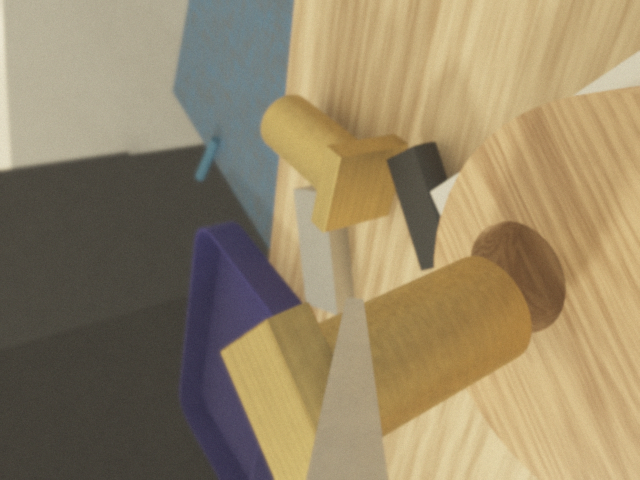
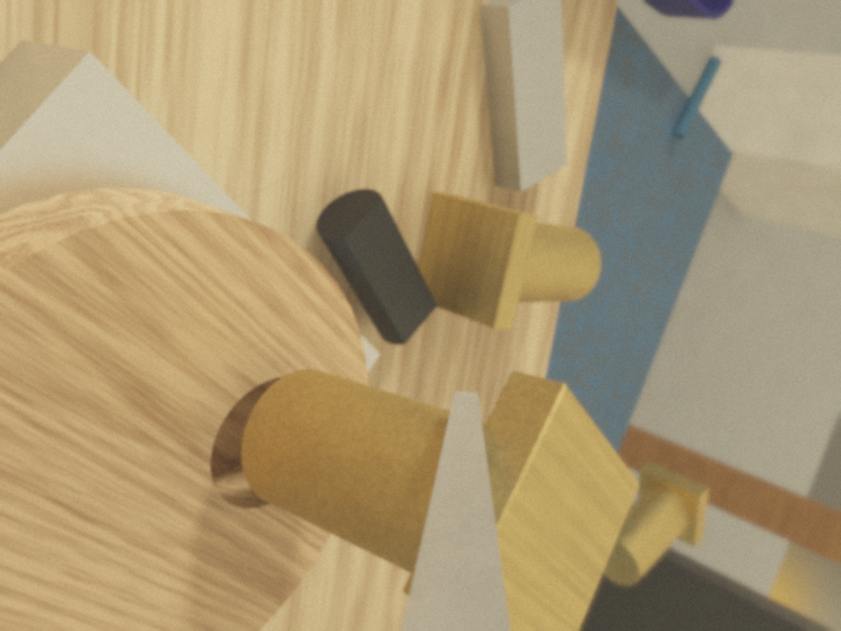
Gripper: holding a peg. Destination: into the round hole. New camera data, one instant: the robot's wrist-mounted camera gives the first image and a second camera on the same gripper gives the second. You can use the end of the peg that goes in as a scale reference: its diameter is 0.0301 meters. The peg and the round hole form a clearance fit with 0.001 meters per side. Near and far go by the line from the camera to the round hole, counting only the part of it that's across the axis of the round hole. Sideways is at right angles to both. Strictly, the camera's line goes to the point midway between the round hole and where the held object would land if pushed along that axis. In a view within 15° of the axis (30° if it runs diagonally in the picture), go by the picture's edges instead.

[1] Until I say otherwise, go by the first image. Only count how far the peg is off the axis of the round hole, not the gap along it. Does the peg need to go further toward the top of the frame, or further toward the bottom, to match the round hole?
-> Further toward the top
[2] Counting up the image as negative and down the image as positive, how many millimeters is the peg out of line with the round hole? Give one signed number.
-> +4.9 mm
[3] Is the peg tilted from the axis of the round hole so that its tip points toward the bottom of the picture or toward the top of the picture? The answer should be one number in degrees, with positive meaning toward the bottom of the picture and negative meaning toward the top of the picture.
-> -4
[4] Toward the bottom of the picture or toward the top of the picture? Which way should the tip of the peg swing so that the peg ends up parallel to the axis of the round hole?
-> Down
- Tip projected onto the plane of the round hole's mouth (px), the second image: (269, 419)
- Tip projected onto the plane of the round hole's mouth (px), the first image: (511, 297)
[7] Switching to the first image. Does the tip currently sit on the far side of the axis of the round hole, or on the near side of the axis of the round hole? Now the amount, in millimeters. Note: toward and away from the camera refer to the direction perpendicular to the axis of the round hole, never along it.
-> 4.0 mm to the far side
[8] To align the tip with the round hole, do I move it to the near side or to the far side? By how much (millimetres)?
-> 4.0 mm to the near side
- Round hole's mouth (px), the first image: (514, 277)
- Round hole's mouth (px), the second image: (271, 443)
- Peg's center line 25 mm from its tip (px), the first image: (417, 344)
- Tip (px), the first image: (486, 308)
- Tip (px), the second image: (298, 437)
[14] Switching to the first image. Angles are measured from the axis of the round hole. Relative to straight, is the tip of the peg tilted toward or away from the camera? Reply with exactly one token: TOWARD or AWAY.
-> TOWARD
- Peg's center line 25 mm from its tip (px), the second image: (380, 469)
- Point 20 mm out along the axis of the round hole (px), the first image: (465, 296)
